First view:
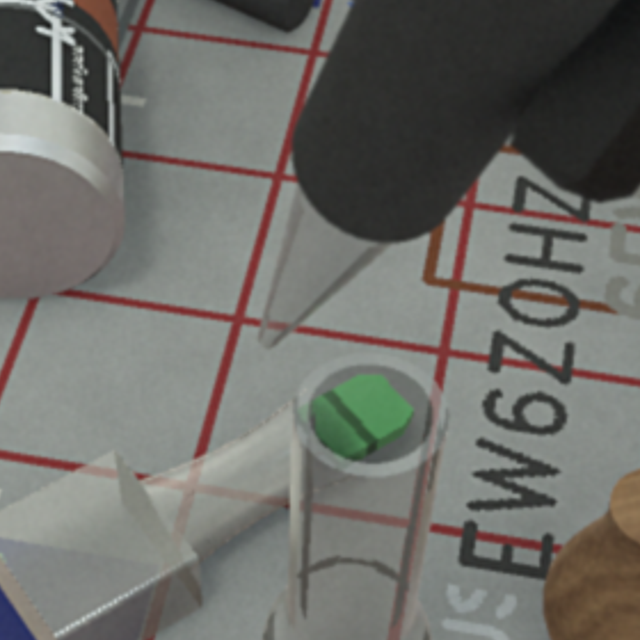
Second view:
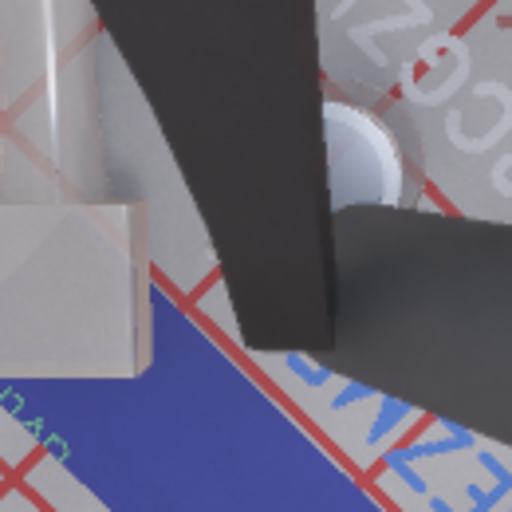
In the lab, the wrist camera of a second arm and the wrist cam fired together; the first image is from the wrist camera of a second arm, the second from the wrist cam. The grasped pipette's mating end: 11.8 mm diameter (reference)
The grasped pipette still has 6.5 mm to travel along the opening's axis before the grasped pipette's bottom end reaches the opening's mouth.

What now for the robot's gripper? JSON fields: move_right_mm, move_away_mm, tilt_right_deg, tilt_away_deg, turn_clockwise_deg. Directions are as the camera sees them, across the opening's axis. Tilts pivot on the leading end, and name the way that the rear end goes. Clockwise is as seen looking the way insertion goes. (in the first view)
{"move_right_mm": 11.8, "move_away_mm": -4.6, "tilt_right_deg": -13, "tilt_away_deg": 19, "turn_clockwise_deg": 0}
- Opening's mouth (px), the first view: (370, 412)
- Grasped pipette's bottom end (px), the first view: (267, 338)
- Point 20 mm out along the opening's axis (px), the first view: (383, 290)
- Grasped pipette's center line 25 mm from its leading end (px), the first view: (324, 246)
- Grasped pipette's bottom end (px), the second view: (215, 248)
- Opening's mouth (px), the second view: (320, 182)
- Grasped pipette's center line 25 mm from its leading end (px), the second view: (295, 270)
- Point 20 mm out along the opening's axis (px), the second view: (309, 190)
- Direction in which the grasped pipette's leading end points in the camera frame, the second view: [-0.37, -0.15, 0.92]
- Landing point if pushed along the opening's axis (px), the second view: (222, 243)
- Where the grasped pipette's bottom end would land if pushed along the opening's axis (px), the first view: (267, 375)

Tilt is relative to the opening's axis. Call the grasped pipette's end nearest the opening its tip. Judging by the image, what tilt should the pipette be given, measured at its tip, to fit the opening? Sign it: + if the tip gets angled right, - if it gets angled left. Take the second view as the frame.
23°

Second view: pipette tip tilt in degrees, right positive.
-23

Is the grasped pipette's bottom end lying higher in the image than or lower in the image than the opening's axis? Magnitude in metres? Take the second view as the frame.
0.0067 m lower
